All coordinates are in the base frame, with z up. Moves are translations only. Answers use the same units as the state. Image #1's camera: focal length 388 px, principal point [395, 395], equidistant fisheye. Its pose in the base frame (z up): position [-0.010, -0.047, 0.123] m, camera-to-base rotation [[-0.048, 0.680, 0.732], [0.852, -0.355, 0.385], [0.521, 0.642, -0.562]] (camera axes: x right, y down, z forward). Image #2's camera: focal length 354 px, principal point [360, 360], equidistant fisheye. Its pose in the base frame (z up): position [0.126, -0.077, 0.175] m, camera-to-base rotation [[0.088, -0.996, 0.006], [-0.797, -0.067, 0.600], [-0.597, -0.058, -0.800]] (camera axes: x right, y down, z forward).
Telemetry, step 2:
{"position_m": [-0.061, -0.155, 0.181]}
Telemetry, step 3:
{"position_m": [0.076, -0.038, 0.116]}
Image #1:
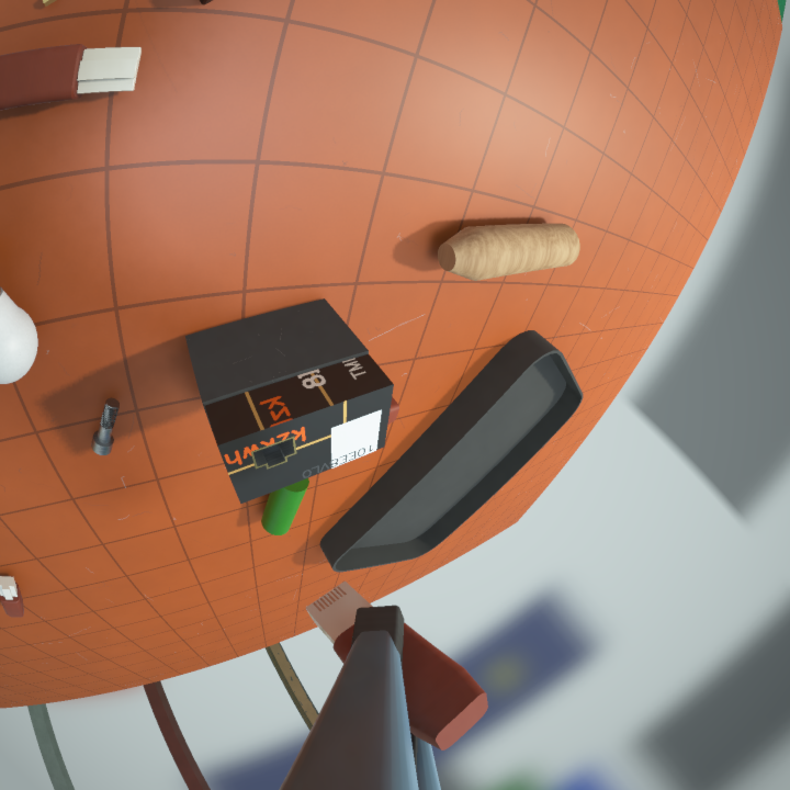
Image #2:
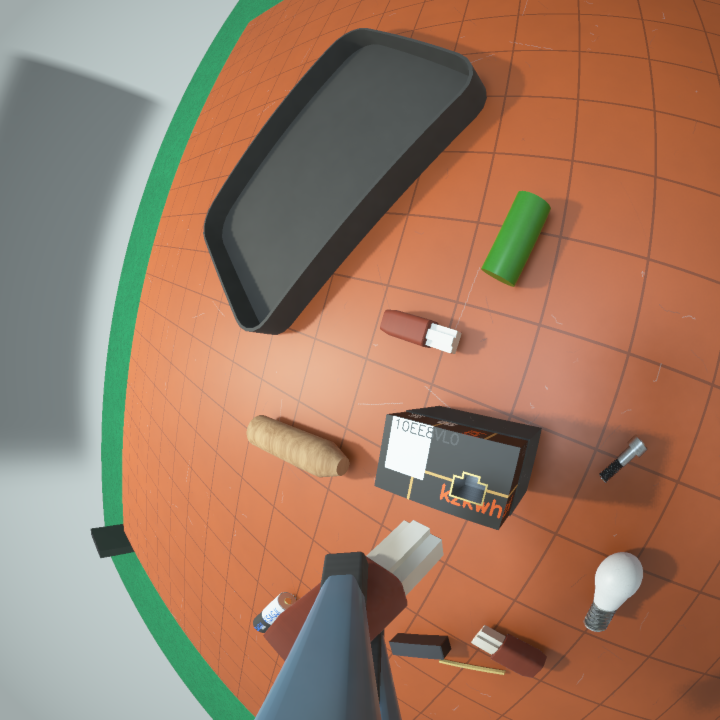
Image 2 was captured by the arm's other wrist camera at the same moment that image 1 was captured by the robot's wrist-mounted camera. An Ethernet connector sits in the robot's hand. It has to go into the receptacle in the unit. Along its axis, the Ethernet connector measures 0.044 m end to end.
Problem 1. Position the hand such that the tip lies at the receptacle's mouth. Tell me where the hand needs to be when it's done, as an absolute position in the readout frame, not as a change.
[0.074, -0.033, 0.070]
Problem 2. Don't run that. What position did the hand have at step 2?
[-0.061, -0.155, 0.181]
